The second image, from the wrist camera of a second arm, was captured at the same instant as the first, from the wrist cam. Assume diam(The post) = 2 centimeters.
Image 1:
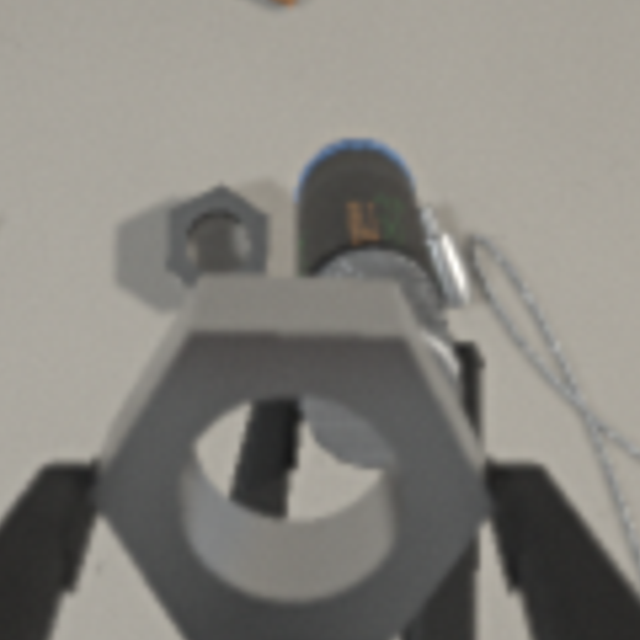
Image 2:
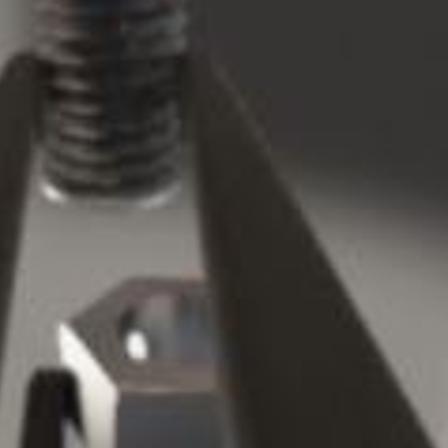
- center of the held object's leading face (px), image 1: (292, 430)
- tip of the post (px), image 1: (381, 398)
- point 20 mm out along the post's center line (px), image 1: (390, 467)
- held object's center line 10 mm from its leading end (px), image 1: (292, 470)
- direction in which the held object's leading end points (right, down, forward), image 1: [0.02, -0.45, 0.90]
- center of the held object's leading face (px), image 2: (183, 328)
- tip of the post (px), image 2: (111, 183)
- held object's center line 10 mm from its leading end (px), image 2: (181, 384)
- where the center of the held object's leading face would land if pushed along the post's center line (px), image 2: (188, 168)
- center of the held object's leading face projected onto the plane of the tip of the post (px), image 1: (294, 341)
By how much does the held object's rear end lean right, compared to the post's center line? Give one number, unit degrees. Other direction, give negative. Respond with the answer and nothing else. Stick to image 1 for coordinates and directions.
0
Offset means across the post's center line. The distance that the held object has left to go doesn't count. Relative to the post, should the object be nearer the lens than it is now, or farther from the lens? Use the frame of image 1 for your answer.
Farther
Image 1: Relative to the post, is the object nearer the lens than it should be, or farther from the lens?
Nearer
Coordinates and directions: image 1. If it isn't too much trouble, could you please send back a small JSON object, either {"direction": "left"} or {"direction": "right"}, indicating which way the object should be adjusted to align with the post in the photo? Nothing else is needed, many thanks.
{"direction": "right"}
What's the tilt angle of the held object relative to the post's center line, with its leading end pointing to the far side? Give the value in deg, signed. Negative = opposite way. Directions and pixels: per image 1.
1
